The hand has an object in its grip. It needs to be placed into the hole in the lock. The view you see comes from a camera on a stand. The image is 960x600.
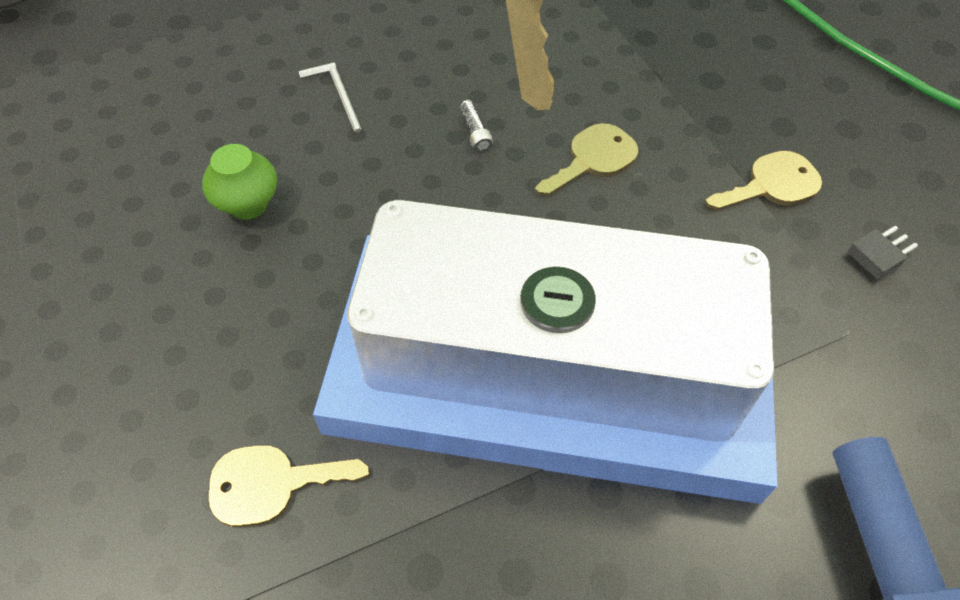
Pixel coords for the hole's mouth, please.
[558, 296]
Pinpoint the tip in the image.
[544, 107]
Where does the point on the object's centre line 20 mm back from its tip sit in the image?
[531, 14]
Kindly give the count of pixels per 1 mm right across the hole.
3.4
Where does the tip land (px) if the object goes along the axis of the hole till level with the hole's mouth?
[525, 307]
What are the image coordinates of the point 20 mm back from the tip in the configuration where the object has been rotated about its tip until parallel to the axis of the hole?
[551, 29]
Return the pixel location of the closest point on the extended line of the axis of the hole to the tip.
[590, 94]
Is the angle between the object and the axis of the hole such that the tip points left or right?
right
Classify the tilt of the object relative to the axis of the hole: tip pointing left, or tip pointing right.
right
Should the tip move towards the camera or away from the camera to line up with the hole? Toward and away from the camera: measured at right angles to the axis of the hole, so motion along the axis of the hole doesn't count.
away
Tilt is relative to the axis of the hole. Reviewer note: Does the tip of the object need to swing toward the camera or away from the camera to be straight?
The tip needs to swing 17° away from the camera.
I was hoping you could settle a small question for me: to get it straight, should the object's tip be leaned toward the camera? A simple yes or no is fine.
No
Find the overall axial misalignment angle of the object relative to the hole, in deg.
21°
